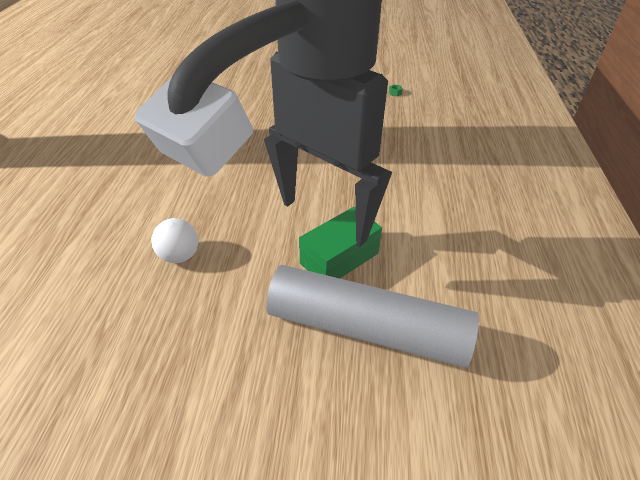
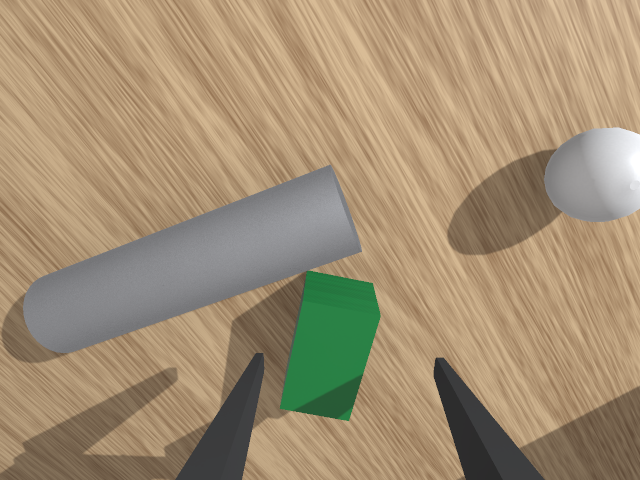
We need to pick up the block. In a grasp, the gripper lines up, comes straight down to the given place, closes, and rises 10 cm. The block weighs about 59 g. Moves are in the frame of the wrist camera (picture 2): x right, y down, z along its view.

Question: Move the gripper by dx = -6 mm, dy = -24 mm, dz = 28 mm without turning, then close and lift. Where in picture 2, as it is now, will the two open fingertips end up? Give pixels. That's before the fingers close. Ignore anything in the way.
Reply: (259, 293) and (402, 297)

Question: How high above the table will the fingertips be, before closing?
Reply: 10 mm

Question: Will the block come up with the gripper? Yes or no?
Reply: Yes

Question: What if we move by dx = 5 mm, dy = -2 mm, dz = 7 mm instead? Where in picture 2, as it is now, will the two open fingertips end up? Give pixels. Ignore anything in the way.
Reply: (277, 352) and (440, 356)
